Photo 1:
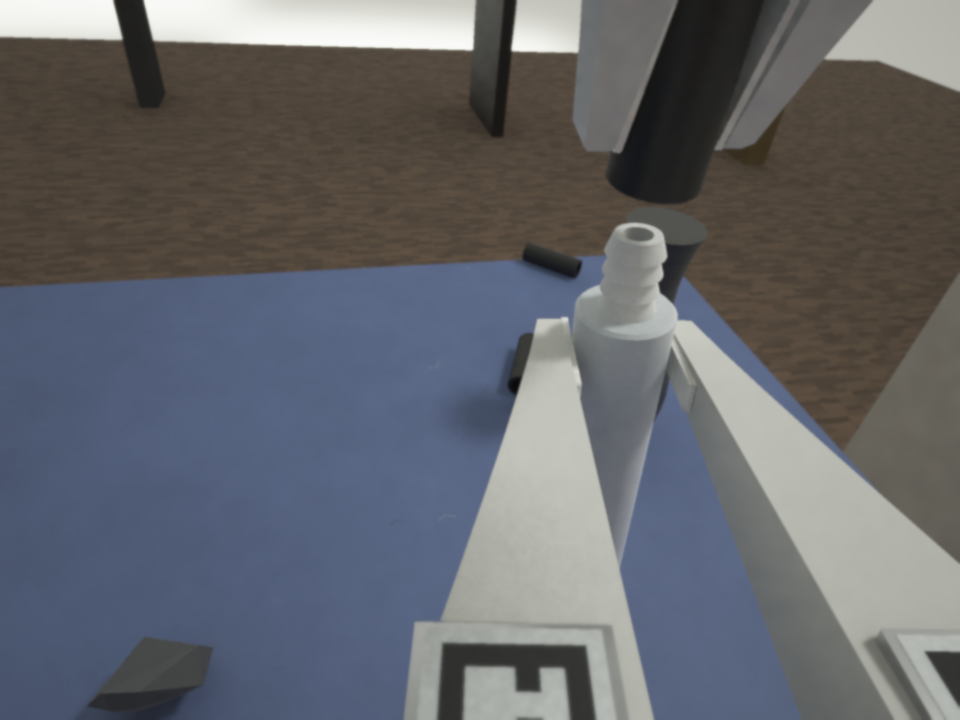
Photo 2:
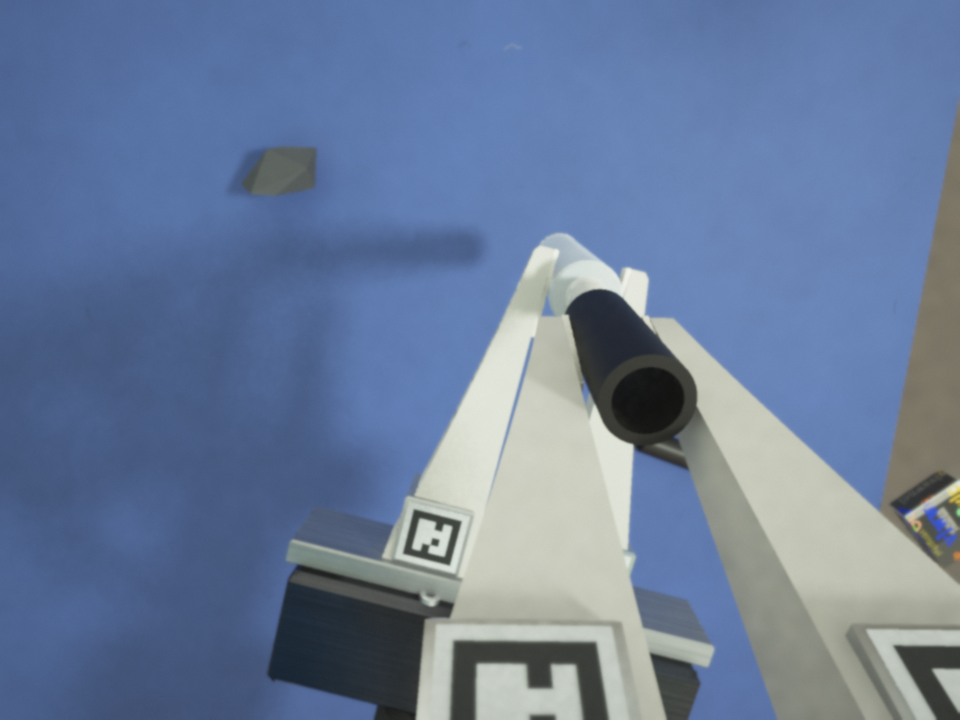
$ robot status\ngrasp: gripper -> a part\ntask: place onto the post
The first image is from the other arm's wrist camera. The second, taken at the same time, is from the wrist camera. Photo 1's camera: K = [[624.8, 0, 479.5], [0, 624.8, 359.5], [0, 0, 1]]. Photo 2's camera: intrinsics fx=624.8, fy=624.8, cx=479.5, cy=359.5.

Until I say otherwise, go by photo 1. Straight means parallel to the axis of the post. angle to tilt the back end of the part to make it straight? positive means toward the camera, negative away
-3°
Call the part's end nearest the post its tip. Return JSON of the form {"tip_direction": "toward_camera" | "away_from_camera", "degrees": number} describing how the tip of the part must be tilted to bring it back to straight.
{"tip_direction": "toward_camera", "degrees": 3}
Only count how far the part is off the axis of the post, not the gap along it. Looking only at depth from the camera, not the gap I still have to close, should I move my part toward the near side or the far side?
Toward the far side.
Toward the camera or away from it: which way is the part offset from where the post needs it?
Toward
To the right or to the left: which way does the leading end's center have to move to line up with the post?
Left
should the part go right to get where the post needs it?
no
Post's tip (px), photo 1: [638, 234]
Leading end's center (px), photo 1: [652, 182]
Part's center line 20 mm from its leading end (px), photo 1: [696, 23]
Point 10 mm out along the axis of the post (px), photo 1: [649, 168]
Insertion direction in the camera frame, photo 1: [0.01, 0.78, 0.62]
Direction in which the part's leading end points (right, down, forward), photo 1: [-0.07, 0.74, 0.67]
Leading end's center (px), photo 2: [597, 322]
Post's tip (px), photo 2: [592, 307]
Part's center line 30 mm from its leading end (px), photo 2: [633, 378]
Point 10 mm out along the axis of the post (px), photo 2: [598, 316]
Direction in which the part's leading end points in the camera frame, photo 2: [0.00, -0.33, 0.94]
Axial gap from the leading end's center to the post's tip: 8.6 mm
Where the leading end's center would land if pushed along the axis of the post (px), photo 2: [592, 313]
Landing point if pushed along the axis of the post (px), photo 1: [642, 238]
